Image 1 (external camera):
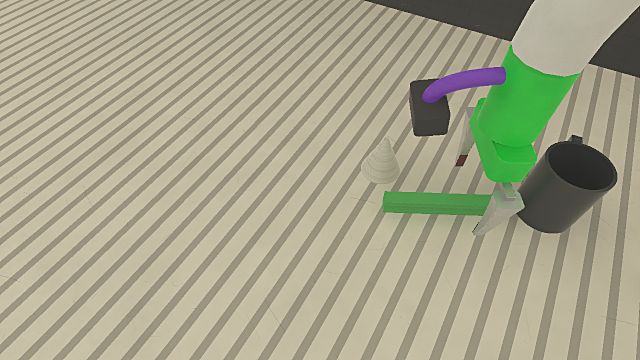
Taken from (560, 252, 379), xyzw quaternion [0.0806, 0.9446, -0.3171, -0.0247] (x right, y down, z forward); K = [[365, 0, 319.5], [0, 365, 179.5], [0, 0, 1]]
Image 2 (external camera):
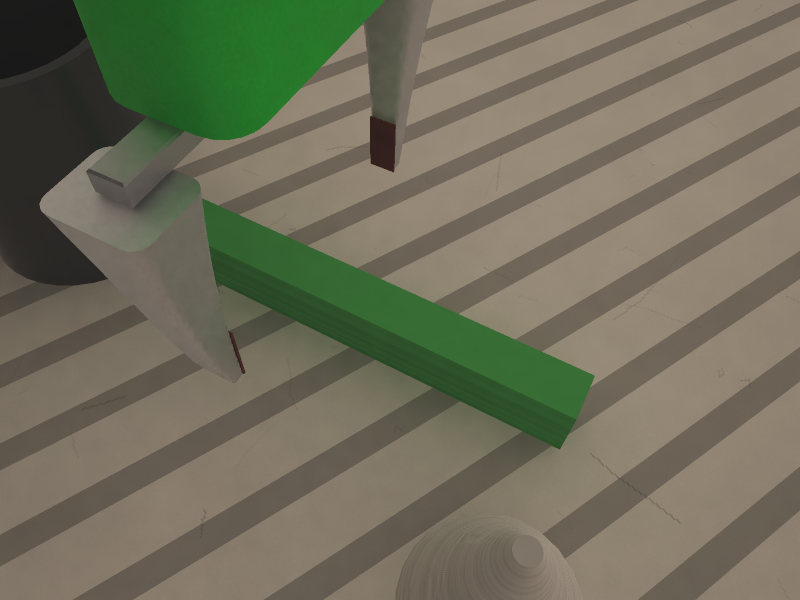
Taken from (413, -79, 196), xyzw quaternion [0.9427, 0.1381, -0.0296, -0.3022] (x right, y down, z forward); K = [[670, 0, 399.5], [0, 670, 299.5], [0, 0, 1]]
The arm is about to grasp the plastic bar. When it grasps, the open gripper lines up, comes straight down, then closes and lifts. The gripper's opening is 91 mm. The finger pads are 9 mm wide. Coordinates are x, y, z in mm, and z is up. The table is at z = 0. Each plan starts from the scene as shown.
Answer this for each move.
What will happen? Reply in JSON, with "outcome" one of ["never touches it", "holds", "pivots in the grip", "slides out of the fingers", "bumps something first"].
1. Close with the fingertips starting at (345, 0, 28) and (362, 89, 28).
{"outcome": "never touches it"}
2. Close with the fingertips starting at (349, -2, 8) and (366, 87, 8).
{"outcome": "holds"}
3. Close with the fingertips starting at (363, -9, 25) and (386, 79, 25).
{"outcome": "never touches it"}
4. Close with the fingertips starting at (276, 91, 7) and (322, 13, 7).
{"outcome": "bumps something first"}
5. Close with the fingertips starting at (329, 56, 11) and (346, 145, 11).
{"outcome": "bumps something first"}
